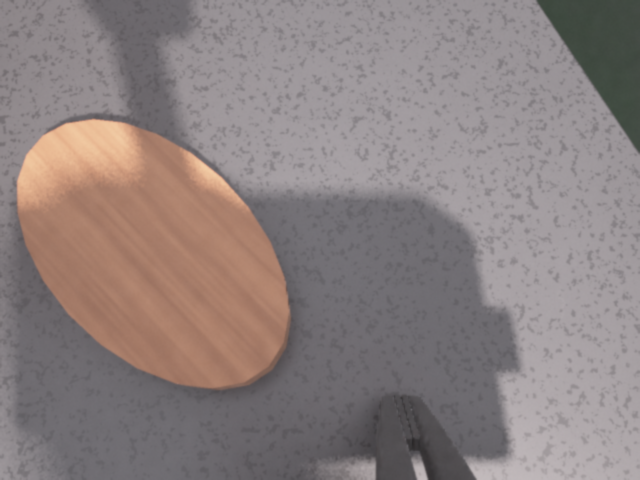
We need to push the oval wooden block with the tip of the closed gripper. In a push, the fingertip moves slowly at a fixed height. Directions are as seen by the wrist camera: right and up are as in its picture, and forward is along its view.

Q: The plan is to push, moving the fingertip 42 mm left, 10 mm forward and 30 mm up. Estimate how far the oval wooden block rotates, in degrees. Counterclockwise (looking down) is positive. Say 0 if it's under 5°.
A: 0
